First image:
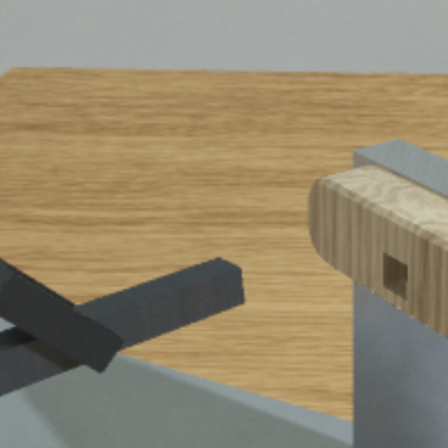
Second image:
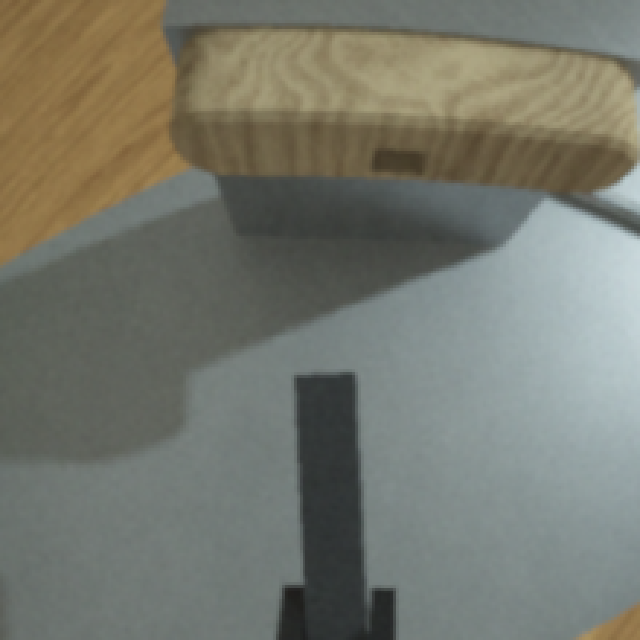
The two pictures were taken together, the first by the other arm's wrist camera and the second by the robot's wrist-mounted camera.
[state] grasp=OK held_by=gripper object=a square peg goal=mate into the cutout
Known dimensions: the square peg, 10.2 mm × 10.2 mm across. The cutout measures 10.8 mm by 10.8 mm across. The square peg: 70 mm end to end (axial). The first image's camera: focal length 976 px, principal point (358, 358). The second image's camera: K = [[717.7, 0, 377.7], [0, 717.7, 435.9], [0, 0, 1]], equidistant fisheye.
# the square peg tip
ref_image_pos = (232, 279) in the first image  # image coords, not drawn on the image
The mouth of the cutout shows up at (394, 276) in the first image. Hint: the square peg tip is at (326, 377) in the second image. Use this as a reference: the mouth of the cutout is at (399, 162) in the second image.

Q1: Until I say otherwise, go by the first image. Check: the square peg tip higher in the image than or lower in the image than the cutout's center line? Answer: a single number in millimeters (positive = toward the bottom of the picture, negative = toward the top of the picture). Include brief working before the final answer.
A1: Tip at (232, 279), cutout at (394, 276)
Gap along the axis ≈ 44.3 mm
Pushed straight in, it lands at (367, 237)
Its miss has a component of 45.7 px toward the top of the picture
Scale that way ≈ 3.56 px/mm
Offset = 45.7 / 3.56 = 12.8 mm
=> -12.8

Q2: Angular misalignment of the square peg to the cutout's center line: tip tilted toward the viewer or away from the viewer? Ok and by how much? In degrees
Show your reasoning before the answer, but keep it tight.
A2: Tip at (232, 279)
50 mm back along its center line: (53, 344)
If it were straight, that would be at (48, 338)
The difference has a component of 3.1 px toward the viewer
At about 1.11 px/mm, that's 3.1 / 1.11 = 2.8 mm
Its back end leans asin(2.8 / 50) = 3° that way, so its tip points away from the viewer
=> Away, 3 deg

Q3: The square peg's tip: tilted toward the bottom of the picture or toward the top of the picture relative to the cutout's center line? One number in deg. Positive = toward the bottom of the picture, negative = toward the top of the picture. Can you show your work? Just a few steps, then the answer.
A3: Tip at (232, 279)
50 mm back along its center line: (53, 344)
If it were straight, that would be at (48, 338)
The difference has a component of 7.6 px toward the bottom of the picture
At about 4.3 px/mm, that's 7.6 / 4.3 = 1.8 mm
Its back end leans asin(1.8 / 50) = 2° that way, so its tip points toward the top of the picture
=> -2

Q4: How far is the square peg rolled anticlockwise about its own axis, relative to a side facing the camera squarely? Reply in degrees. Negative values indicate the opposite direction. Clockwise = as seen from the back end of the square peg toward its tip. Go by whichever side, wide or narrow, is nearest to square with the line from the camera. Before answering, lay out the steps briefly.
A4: Across its tip, its midline runs from (229, 261) to (234, 297)
Square to the camera, that would run from (225, 261) to (239, 298)
So it's rolled about 27° clockwise
=> -27

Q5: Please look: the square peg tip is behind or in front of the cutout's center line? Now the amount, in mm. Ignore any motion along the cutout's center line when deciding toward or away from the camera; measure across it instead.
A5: Behind, 7.2 mm

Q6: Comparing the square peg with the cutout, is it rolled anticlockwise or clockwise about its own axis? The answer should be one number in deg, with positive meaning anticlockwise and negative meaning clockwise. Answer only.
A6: 5

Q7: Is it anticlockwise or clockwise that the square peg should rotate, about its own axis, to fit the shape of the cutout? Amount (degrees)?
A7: Clockwise, 5 deg
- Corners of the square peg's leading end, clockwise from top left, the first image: (219, 256), (241, 267), (245, 303), (223, 292)
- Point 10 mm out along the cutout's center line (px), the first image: (366, 286)
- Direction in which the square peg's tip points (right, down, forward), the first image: [0.76, -0.34, 0.55]
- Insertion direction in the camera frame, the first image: [0.80, -0.32, 0.51]
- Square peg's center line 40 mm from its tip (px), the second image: (337, 605)
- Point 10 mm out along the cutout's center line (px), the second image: (399, 208)
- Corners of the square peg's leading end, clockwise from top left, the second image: (293, 375), (354, 372), (356, 379), (300, 382)
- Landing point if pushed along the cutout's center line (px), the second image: (334, 144)
